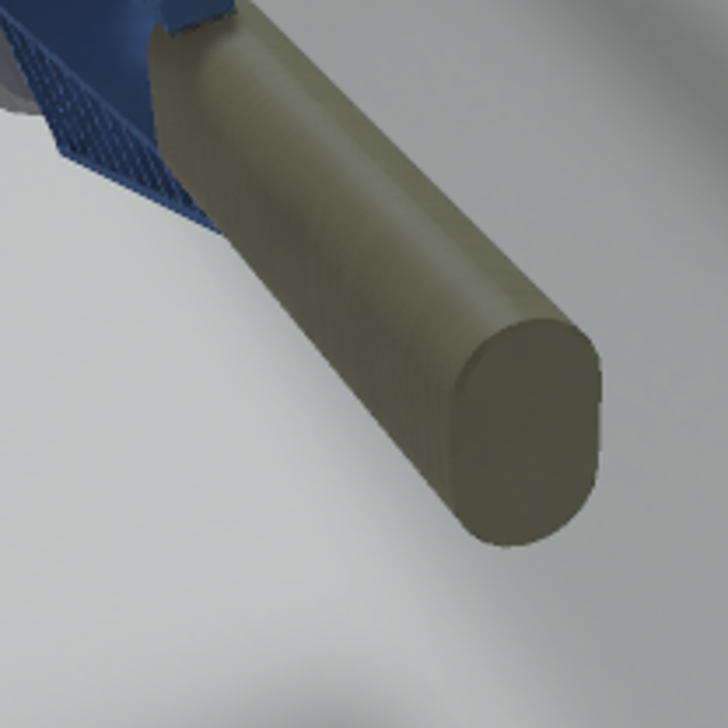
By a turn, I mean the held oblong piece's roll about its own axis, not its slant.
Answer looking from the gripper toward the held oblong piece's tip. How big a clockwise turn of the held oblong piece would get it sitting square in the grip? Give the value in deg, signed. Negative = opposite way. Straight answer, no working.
16.1
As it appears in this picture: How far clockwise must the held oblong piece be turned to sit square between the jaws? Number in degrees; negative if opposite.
-16.1
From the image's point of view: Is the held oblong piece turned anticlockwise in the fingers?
no
